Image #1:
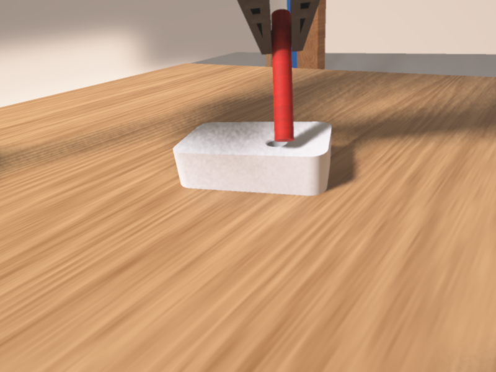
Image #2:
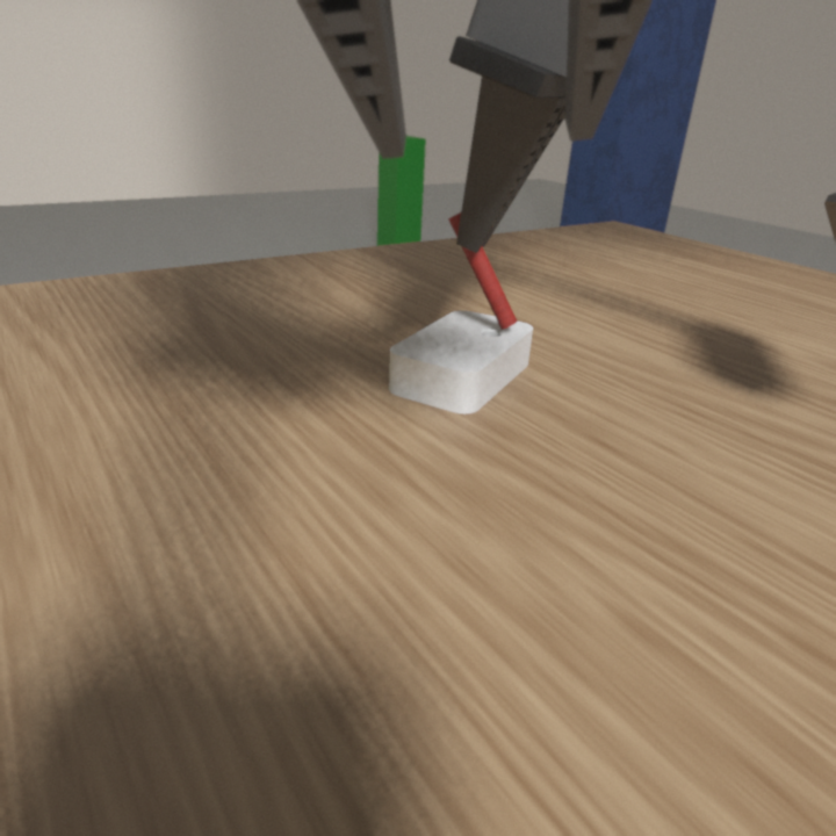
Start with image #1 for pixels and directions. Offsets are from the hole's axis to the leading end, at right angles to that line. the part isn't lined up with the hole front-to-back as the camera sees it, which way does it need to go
back, away from the camera

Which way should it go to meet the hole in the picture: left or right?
Left

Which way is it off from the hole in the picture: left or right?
Right

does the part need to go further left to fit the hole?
yes

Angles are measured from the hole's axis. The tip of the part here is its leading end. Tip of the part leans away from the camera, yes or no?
No

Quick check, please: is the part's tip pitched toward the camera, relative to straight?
Yes

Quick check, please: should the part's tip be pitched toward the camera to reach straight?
No
